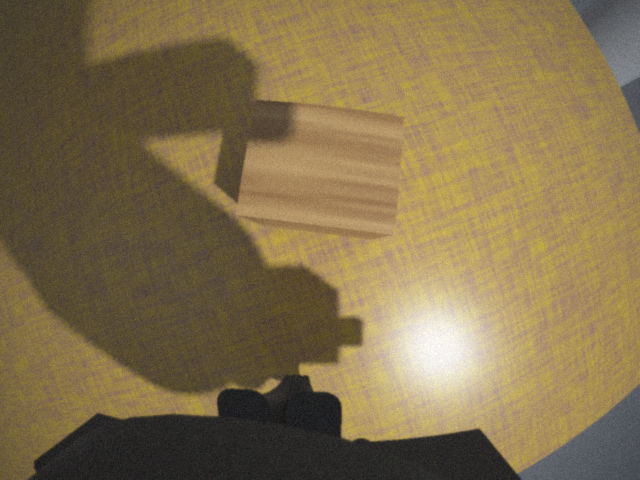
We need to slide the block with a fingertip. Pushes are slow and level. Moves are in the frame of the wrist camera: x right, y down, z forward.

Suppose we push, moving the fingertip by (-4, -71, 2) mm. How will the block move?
It slides, and turns clockwise by about 40° (seen from above).

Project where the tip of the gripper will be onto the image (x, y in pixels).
(283, 181)
